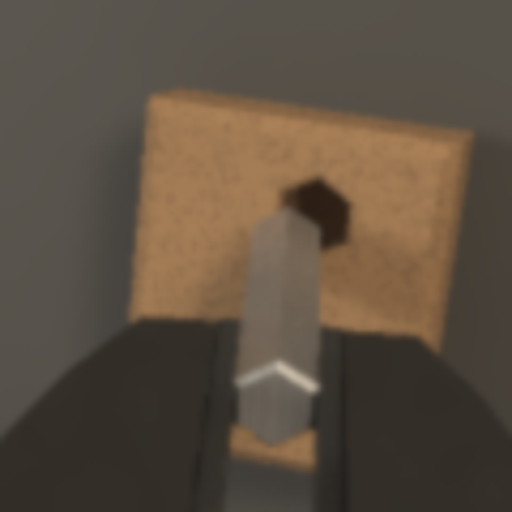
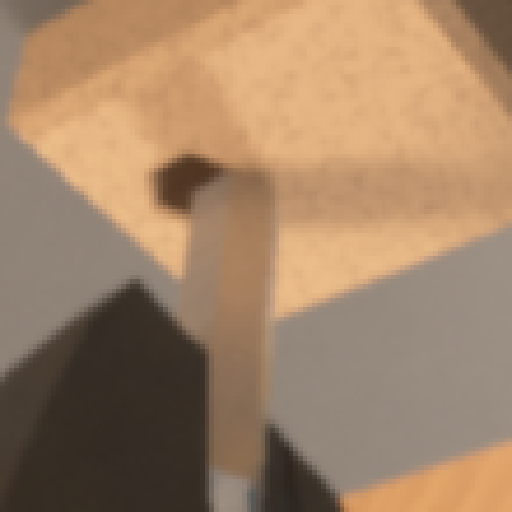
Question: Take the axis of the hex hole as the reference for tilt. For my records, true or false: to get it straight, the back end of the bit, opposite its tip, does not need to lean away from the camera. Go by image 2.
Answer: False

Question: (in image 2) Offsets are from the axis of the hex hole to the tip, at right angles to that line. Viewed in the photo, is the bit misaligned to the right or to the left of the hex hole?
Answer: Right
